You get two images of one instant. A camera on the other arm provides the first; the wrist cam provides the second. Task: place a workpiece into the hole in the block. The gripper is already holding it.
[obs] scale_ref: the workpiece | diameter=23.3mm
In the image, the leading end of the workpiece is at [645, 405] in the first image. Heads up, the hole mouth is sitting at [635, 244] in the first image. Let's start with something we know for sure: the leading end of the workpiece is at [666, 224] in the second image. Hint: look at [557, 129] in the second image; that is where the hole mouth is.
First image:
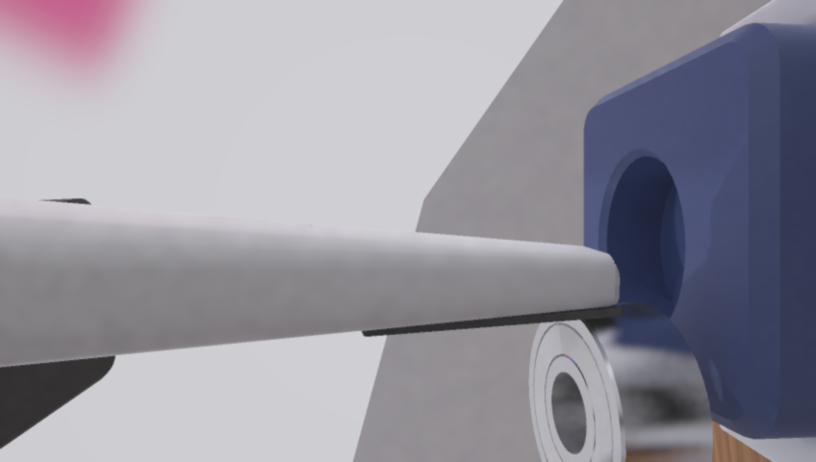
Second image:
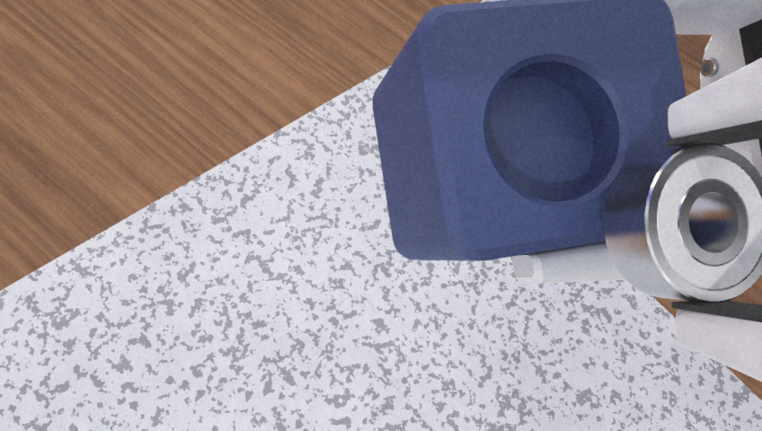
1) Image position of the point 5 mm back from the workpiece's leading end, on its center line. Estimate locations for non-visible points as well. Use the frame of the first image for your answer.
[605, 408]
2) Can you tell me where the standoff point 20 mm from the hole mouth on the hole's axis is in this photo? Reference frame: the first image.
[489, 244]
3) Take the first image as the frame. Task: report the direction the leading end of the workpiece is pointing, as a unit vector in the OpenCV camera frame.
[0.98, -0.03, 0.20]
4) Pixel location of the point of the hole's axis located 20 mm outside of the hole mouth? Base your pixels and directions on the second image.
[627, 98]
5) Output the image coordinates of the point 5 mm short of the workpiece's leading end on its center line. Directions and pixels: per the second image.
[690, 223]
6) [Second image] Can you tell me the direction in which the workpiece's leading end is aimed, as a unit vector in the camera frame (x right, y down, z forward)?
[-0.28, 0.05, 0.96]
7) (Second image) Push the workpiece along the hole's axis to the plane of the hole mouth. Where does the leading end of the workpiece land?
[647, 226]
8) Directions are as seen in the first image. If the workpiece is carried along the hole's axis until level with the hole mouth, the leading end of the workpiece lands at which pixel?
[687, 403]
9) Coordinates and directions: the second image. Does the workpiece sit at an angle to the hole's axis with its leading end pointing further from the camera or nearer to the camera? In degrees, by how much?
nearer, 5.3°
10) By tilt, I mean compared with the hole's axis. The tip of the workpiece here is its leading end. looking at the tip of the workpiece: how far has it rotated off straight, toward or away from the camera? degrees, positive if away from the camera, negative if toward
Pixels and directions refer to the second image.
-5.3°
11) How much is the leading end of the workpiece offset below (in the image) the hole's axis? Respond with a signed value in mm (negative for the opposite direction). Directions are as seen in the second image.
19.0
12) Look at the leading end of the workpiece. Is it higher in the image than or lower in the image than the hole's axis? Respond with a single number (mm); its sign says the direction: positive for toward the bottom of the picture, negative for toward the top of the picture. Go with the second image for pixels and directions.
19.0
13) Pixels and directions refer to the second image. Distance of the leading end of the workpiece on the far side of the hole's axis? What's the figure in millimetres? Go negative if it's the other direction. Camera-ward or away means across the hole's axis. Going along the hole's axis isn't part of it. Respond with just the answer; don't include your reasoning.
11.7
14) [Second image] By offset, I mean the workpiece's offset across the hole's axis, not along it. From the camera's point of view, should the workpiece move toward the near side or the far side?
Toward the near side.
